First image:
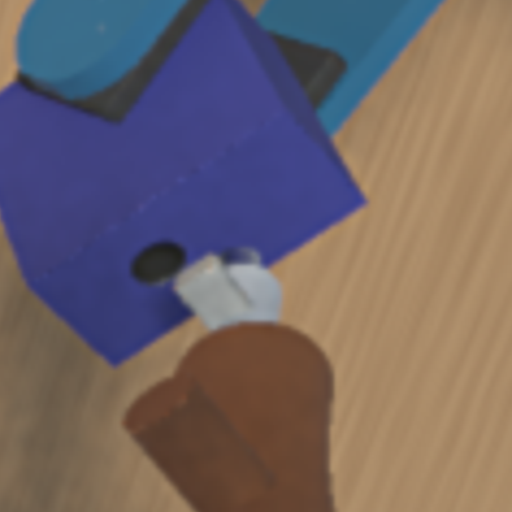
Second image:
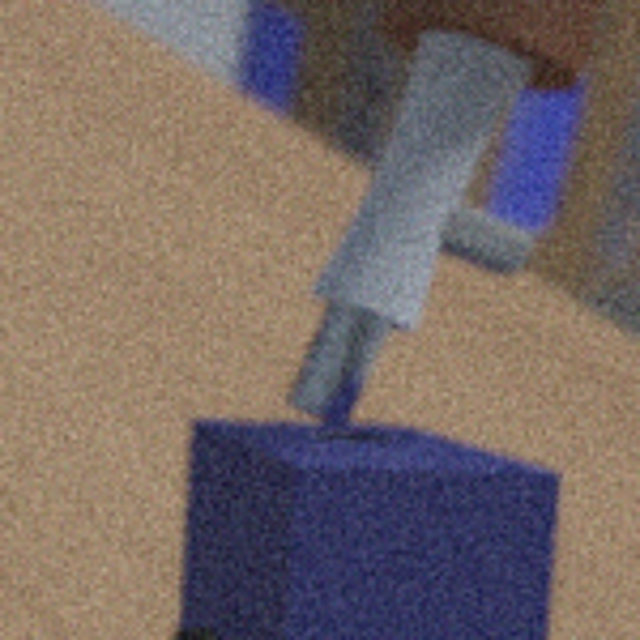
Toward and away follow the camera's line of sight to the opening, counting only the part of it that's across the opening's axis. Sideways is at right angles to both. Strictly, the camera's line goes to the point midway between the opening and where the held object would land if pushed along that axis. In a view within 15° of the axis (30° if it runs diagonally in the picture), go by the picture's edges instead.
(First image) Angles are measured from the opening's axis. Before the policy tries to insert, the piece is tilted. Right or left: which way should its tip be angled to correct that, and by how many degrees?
Left, 7.9 degrees
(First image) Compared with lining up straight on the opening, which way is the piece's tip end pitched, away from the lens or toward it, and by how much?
Away from the lens, 20.0°
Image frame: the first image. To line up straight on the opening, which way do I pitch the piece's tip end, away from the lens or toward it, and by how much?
Toward the lens, 20.0°
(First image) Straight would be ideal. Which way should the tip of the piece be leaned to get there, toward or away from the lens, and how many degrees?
Toward the lens, 20.0°
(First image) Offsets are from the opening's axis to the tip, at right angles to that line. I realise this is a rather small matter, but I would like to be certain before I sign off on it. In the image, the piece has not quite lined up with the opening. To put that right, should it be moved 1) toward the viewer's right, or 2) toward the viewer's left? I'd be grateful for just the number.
2
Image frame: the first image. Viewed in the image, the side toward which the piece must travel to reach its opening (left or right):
Left
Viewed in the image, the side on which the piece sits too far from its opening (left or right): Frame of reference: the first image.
Right
